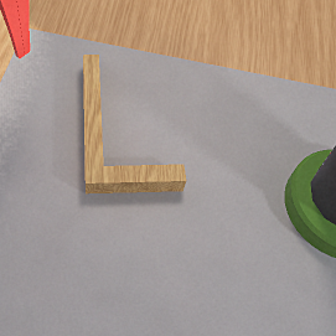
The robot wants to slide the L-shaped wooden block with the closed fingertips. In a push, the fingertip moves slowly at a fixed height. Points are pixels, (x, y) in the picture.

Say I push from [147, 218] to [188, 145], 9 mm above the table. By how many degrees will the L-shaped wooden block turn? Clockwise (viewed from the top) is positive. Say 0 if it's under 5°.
-28

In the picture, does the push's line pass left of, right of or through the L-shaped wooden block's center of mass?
Right of it

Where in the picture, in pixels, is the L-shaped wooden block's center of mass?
[108, 137]

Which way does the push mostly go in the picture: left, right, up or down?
up
